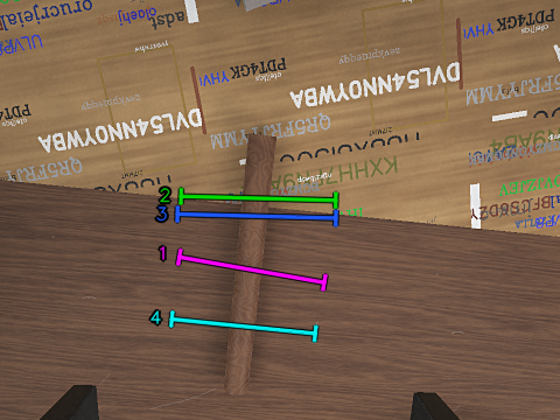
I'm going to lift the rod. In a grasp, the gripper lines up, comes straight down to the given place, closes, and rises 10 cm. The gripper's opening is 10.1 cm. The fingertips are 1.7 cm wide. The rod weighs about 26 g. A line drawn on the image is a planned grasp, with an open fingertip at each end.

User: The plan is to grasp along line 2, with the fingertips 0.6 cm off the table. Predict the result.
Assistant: It's held firmly, and lifts cleanly.
